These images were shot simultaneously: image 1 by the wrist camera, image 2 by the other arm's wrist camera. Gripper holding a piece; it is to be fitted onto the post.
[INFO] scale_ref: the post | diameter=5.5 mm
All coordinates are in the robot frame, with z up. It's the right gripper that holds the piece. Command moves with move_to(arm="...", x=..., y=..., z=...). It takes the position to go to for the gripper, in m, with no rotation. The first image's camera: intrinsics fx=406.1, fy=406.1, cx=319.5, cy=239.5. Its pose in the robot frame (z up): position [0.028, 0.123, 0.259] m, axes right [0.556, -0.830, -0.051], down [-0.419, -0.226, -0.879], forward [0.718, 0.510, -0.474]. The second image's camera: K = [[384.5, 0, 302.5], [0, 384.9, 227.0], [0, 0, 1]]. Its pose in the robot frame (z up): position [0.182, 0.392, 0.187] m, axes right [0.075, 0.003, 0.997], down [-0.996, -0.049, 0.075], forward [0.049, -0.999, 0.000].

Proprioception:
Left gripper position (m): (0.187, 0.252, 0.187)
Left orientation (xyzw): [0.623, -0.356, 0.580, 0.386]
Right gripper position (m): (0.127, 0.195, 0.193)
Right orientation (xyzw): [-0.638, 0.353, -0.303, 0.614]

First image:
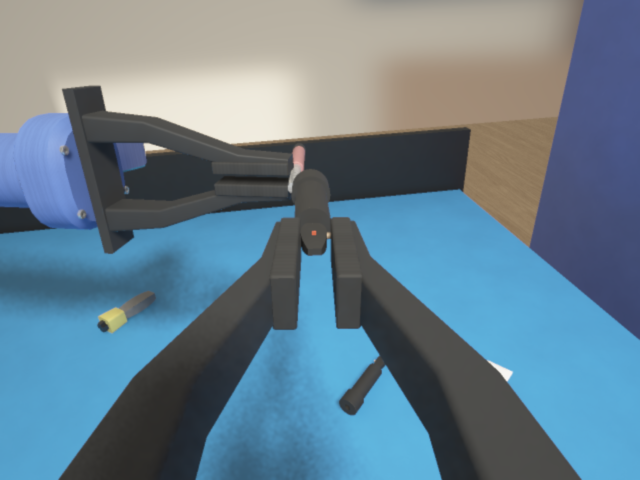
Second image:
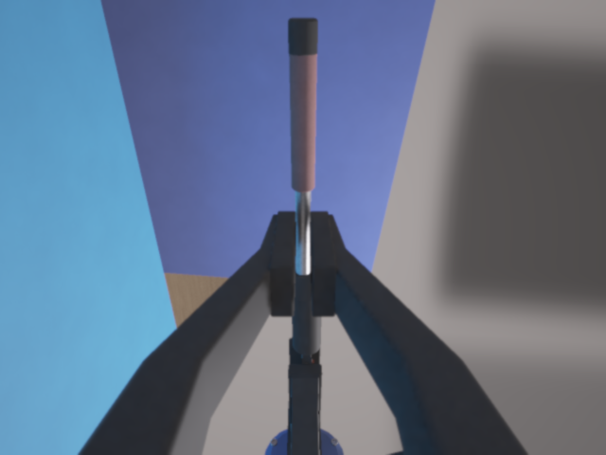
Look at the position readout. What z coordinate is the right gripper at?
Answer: 0.193
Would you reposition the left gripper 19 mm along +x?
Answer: move_to(arm="left", x=0.206, y=0.252, z=0.187)
